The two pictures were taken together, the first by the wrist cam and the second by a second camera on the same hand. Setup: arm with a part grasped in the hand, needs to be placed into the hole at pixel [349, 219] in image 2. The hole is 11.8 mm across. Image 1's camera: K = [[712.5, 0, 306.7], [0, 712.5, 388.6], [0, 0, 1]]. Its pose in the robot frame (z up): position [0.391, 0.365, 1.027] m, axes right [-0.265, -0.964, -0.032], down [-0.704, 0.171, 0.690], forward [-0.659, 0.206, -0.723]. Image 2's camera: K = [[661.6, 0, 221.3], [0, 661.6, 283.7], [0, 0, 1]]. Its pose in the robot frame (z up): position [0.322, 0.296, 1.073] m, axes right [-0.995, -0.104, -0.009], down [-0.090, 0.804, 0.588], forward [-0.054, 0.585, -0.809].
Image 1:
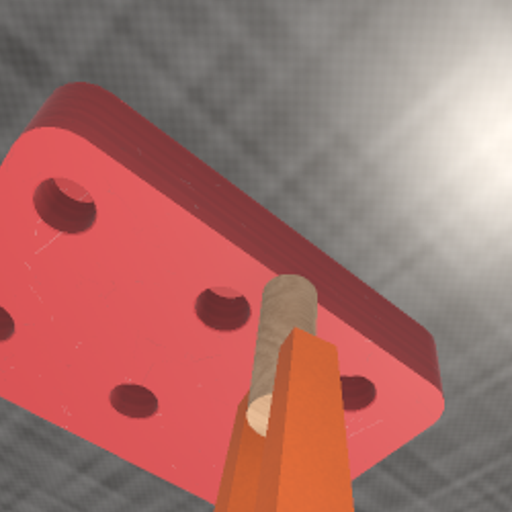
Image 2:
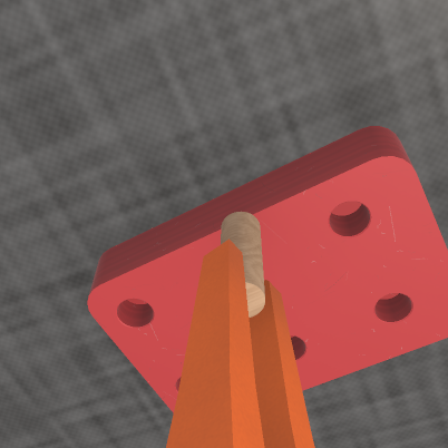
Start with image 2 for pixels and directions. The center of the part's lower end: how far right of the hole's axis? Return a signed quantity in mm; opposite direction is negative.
-31.5
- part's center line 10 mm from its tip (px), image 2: [241, 247]
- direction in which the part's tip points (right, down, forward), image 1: [0.03, -0.69, 0.72]
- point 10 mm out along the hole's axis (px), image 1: [351, 424]
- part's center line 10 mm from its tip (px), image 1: [287, 327]
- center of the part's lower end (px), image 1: [290, 297]

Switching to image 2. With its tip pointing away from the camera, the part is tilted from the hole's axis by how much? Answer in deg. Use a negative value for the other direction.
0
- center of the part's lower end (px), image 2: [240, 228]
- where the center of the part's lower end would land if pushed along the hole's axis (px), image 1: [290, 293]
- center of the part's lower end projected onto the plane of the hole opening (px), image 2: [240, 226]
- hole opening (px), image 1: [350, 394]

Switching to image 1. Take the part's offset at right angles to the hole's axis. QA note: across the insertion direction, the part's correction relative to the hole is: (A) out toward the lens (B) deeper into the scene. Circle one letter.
B

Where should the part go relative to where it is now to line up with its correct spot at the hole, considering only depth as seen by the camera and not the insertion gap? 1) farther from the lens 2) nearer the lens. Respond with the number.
1
